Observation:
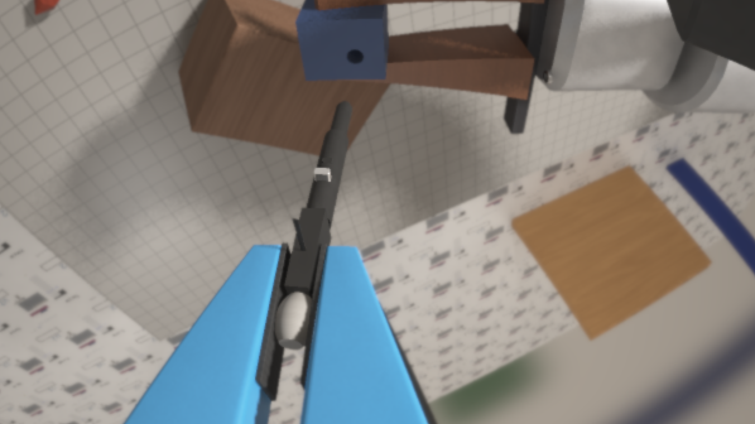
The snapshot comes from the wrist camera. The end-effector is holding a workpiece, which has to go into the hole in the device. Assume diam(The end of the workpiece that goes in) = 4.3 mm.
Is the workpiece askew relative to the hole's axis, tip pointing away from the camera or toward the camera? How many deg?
0°
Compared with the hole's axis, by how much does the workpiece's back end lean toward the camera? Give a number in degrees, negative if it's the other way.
0
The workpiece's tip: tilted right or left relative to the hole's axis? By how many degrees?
right, 2°
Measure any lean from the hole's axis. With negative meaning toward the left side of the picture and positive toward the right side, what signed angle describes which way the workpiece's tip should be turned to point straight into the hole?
-2°
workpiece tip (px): (345, 105)
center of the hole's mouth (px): (355, 56)
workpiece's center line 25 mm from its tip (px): (329, 171)
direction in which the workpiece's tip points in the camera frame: [0.12, -0.84, 0.52]
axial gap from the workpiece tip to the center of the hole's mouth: 24.7 mm
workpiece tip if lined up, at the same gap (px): (346, 105)
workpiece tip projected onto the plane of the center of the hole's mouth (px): (354, 56)
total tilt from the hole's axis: 2°
